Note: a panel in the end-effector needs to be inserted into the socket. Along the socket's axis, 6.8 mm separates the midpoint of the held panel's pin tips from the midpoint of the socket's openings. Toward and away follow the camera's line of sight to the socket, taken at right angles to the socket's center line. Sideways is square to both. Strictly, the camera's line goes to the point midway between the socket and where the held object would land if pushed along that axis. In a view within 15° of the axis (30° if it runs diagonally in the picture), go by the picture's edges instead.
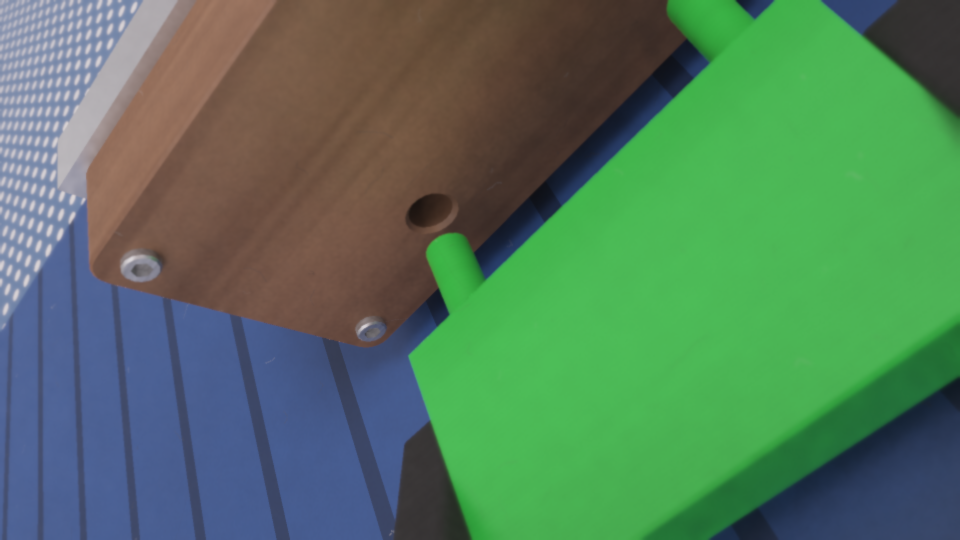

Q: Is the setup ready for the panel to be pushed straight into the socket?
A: Yes. It's lined up and straight, so push it straight in.
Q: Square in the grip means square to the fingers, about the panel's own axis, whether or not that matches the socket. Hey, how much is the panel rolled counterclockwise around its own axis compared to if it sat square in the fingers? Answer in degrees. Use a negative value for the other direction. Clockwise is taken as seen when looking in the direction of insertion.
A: 0
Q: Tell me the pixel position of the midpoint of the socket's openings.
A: [536, 101]
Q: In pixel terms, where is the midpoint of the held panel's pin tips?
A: [556, 132]
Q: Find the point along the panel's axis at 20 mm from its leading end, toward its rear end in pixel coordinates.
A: [625, 241]
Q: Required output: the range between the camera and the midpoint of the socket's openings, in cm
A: 10.7 cm
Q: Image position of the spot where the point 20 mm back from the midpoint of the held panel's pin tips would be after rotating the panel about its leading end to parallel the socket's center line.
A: [625, 240]
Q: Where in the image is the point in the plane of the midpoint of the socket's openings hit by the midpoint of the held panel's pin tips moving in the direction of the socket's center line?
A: [536, 102]
